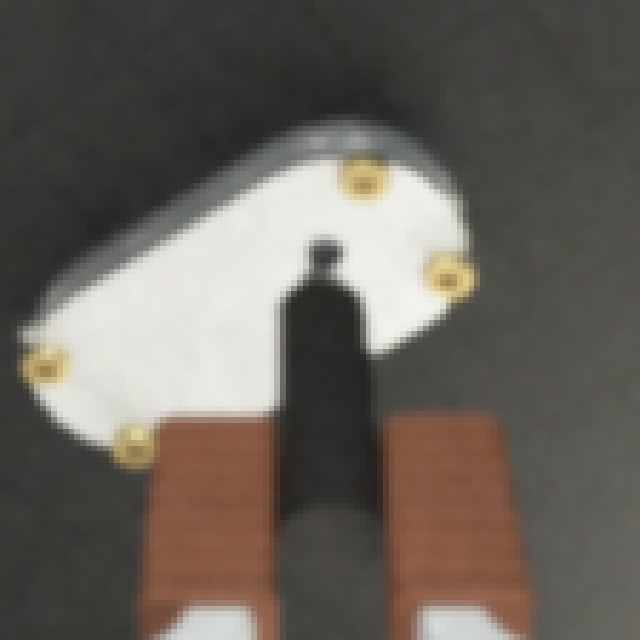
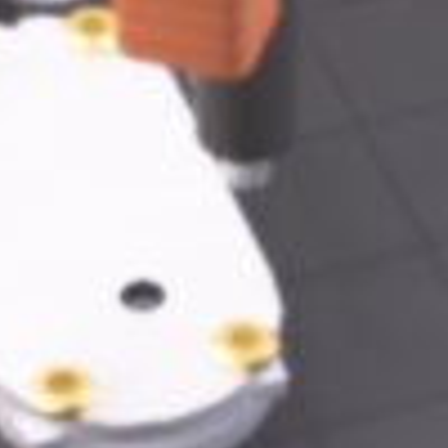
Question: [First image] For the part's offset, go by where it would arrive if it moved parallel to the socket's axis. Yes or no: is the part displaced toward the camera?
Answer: Yes
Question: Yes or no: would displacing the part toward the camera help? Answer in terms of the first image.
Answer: No
